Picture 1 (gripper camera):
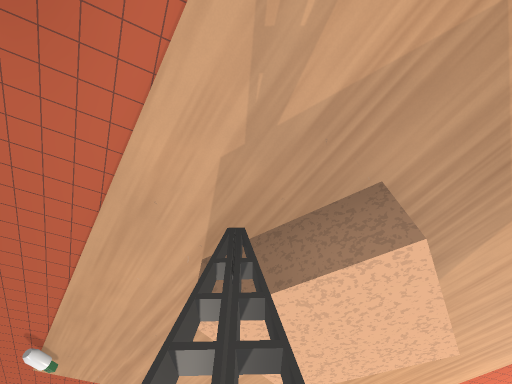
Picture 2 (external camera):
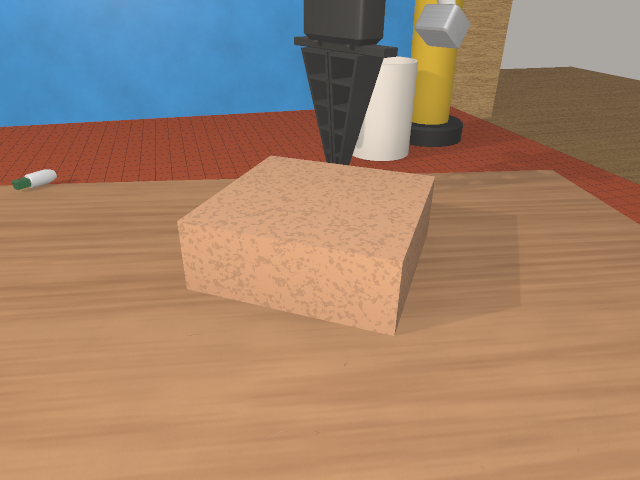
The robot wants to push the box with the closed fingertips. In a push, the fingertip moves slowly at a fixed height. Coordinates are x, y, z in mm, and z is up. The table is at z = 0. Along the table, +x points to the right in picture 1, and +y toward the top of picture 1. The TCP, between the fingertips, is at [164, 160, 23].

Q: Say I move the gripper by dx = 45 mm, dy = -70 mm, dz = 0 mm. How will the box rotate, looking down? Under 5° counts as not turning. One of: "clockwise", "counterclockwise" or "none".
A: counterclockwise

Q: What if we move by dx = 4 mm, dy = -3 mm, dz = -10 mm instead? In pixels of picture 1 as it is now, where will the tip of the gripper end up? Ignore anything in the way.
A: [244, 225]

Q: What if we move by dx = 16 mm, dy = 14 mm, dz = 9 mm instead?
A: [267, 225]

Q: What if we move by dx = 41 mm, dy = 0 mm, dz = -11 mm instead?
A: [308, 218]
